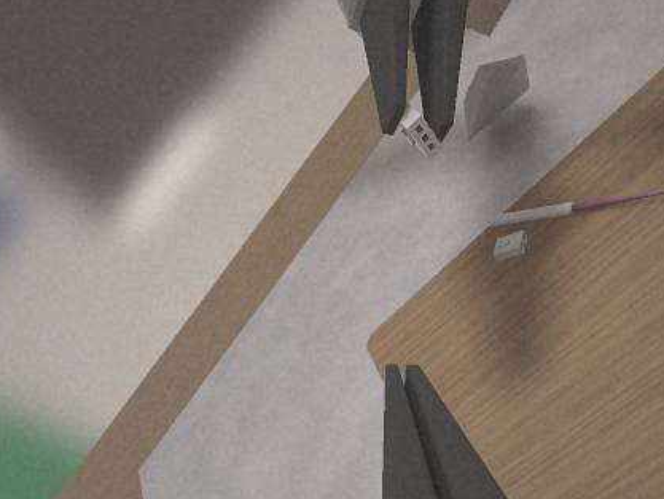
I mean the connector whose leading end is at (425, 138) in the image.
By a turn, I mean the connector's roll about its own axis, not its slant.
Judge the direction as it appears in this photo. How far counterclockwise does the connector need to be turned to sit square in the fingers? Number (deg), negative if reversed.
31
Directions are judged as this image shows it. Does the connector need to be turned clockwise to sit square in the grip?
no
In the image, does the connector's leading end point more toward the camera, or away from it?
toward
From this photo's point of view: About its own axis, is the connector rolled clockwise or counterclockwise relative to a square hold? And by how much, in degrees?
clockwise, 31°
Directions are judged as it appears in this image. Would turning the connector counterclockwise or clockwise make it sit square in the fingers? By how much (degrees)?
counterclockwise, 31°
